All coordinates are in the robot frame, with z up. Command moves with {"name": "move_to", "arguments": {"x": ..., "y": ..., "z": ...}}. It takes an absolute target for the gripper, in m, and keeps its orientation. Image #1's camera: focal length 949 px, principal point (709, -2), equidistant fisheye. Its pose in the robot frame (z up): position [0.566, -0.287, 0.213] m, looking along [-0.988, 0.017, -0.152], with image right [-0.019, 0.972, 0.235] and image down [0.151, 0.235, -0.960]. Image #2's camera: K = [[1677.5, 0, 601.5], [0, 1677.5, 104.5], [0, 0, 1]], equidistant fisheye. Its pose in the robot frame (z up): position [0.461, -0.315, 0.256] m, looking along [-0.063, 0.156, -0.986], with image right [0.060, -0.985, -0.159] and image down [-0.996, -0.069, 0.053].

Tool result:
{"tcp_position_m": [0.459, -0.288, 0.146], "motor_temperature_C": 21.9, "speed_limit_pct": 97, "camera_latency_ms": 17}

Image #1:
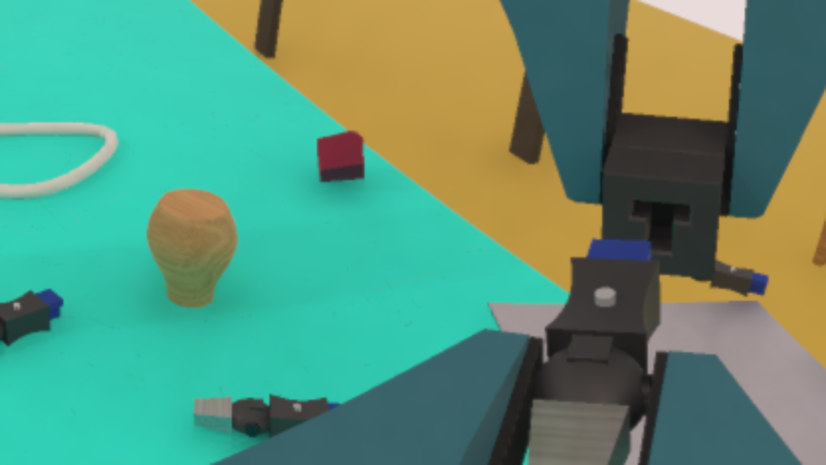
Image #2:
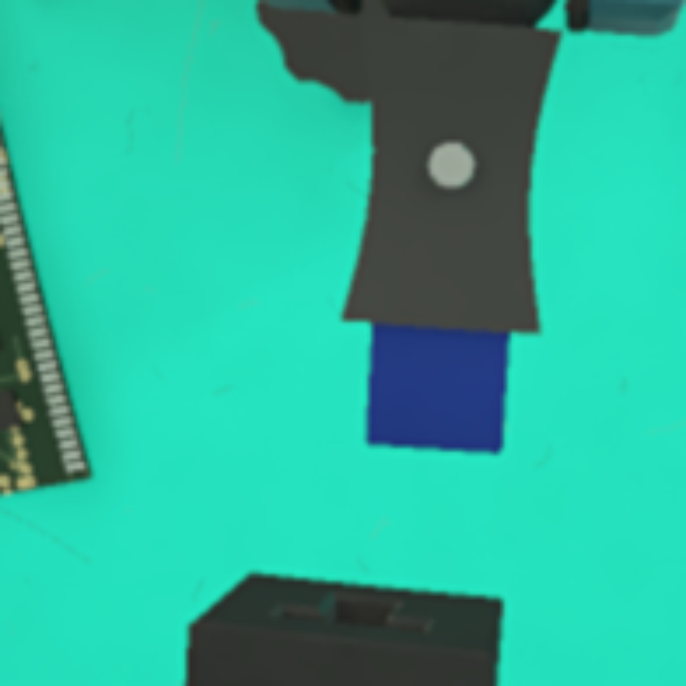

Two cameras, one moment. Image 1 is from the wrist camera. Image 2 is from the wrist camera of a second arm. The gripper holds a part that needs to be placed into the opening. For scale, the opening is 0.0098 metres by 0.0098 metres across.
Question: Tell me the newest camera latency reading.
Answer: 17 ms
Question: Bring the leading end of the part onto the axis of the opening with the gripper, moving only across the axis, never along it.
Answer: {"name": "move_to", "arguments": {"x": 0.459, "y": -0.283, "z": 0.146}}
